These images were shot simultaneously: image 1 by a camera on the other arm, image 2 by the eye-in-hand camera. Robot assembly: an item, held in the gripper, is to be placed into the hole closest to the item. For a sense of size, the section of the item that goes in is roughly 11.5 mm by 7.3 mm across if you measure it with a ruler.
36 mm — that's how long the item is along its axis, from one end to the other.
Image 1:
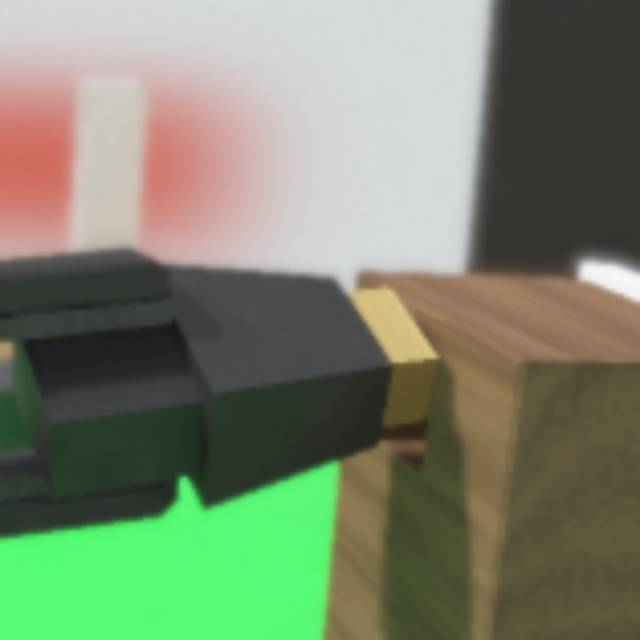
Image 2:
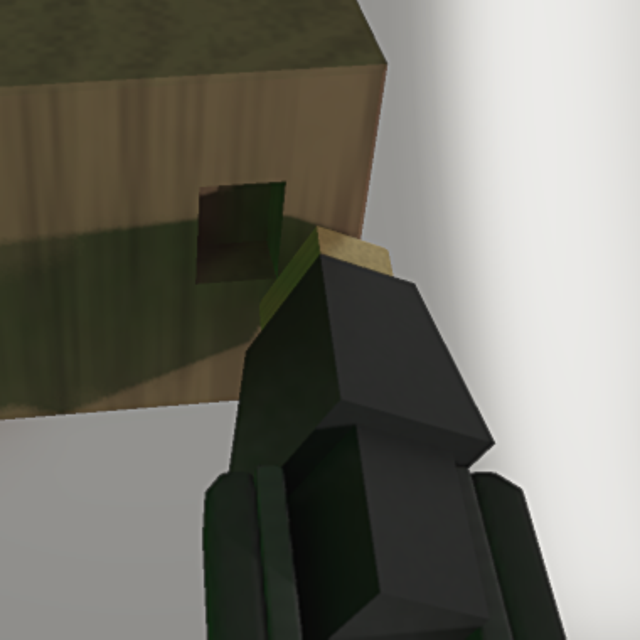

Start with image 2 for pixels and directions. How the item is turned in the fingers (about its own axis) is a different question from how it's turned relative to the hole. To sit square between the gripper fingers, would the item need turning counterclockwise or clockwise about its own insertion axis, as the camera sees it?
Counterclockwise
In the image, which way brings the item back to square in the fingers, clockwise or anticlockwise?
anticlockwise
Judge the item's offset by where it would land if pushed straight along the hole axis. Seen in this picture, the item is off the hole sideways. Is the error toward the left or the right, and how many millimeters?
Toward the right, 6 mm
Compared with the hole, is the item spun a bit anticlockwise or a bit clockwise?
clockwise
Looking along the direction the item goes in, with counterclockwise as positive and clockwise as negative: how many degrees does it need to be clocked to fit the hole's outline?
23°
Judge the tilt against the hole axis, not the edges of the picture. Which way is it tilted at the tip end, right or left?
right
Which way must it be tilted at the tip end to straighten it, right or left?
left
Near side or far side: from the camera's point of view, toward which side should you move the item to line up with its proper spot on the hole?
Near side
